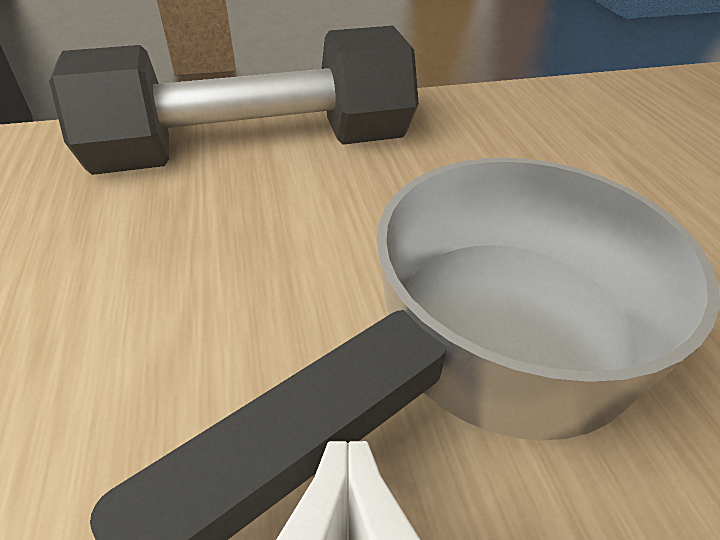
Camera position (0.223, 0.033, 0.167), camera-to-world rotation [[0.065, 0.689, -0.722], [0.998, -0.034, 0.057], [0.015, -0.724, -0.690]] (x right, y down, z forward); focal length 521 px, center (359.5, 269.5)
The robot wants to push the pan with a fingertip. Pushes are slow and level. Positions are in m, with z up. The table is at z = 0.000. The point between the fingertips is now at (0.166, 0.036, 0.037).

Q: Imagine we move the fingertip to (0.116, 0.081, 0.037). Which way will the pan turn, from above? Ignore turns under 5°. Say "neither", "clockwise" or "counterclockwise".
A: neither
